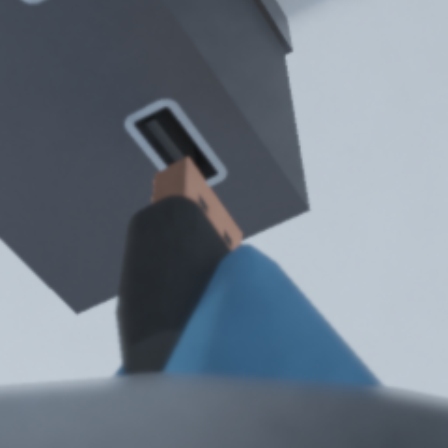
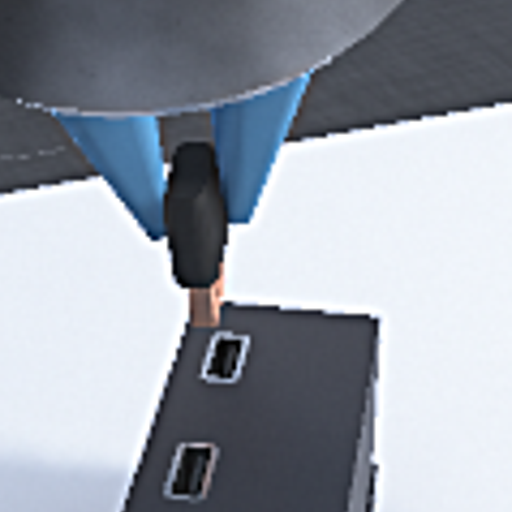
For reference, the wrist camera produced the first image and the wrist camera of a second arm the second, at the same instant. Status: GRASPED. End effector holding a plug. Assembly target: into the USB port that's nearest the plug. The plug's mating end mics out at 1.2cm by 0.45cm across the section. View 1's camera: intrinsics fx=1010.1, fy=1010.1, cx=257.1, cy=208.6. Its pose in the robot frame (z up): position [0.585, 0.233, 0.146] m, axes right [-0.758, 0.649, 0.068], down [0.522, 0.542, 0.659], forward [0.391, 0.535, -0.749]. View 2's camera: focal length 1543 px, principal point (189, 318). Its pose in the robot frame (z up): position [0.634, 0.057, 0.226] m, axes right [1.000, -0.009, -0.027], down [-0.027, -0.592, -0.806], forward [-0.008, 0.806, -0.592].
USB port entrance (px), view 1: (177, 149)
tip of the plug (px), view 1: (199, 203)
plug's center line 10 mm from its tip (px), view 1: (197, 252)
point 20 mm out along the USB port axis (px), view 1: (178, 260)
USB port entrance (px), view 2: (225, 357)
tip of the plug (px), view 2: (209, 304)
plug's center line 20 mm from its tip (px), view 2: (197, 224)
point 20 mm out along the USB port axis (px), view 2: (223, 271)
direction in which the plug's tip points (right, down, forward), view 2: [0.11, 0.70, 0.71]
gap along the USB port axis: 12 mm
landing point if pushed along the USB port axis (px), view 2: (210, 356)
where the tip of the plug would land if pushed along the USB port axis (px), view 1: (196, 138)
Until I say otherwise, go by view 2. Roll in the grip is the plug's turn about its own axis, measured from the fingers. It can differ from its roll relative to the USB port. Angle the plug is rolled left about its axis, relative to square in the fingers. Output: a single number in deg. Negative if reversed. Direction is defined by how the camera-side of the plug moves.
19
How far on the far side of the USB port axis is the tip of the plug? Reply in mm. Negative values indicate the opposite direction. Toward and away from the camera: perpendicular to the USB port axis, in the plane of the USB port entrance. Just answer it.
0
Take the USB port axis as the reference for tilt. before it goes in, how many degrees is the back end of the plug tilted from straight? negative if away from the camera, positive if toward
+9°
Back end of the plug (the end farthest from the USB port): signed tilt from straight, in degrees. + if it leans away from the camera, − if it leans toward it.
-9°
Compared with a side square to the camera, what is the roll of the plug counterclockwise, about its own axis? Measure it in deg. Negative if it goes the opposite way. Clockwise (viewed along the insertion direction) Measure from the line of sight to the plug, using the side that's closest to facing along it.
-15
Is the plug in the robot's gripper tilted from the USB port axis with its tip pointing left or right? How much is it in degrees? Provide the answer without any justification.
5 deg right
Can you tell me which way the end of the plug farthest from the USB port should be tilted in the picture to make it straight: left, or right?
Right
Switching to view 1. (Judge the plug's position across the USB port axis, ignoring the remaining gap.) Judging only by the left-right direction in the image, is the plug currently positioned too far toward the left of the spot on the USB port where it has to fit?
No
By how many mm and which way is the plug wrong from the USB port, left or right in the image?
2 mm right
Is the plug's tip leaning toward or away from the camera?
It's leaning away from the camera.
